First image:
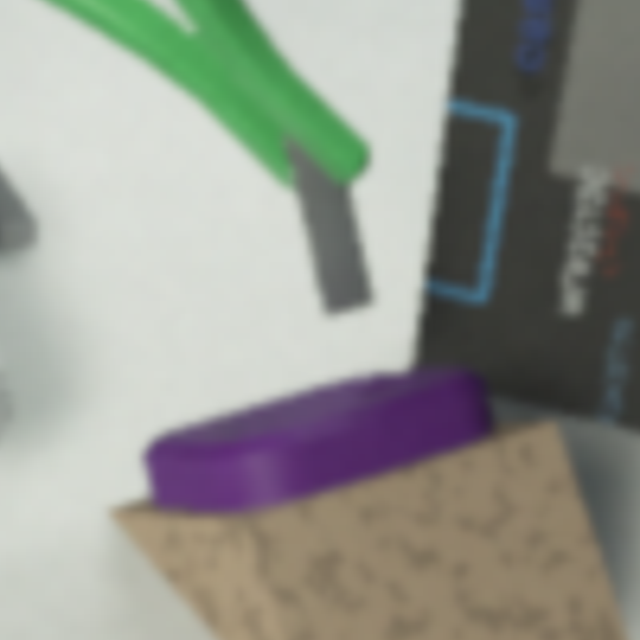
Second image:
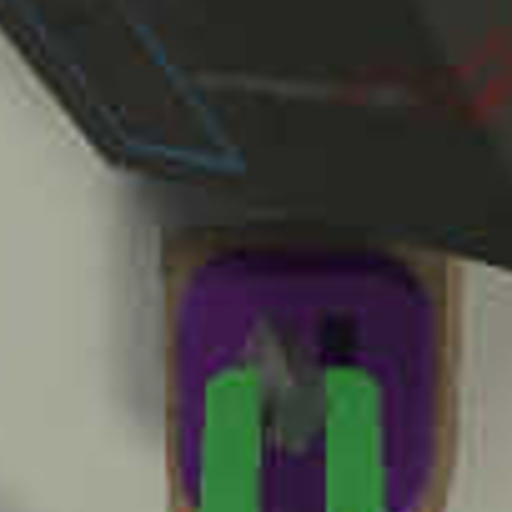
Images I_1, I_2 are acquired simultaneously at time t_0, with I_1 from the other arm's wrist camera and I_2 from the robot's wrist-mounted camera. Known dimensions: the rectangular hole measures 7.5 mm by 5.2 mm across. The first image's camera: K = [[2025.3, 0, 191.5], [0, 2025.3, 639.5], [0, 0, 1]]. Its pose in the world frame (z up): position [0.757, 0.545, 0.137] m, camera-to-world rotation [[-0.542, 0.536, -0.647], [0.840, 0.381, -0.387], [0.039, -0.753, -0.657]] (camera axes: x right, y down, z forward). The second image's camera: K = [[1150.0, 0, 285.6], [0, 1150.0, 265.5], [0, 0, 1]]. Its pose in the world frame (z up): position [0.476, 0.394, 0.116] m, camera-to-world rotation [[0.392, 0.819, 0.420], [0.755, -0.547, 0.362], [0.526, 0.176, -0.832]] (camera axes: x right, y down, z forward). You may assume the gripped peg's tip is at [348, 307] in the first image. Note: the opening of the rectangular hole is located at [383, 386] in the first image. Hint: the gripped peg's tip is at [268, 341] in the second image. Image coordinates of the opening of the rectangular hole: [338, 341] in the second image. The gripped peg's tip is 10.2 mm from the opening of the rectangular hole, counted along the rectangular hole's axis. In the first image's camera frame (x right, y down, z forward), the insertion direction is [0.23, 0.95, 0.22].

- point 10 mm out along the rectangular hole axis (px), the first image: [367, 310]
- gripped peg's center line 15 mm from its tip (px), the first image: [324, 198]
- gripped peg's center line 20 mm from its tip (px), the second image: [292, 404]
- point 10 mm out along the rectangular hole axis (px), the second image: [341, 362]
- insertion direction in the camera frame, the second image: [0.01, -0.21, 0.98]
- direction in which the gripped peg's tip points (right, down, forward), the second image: [-0.15, -0.29, 0.94]
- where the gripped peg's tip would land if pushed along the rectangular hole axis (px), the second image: [269, 321]
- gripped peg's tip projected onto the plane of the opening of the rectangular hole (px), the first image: [364, 381]
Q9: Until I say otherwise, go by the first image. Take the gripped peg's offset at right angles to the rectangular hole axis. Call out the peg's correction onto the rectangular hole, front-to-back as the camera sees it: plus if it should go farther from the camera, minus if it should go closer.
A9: -9.6 mm
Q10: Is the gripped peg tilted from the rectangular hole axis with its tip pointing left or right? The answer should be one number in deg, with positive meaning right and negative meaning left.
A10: 0
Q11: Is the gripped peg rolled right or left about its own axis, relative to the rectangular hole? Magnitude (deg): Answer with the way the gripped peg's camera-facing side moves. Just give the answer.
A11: left, 29 degrees
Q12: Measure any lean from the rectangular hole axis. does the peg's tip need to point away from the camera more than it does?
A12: no
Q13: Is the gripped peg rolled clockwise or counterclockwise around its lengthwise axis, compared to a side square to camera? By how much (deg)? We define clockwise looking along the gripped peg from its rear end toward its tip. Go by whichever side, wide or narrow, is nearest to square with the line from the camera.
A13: Unclear from this view: probably between 44 degrees clockwise and 11 degrees counterclockwise. A closer look or another angle would help.
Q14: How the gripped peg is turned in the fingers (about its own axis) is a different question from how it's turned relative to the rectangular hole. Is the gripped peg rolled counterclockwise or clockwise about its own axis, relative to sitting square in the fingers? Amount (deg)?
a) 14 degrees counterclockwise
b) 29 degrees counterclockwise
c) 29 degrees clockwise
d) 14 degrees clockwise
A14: c
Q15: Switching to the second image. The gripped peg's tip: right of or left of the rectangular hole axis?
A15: left
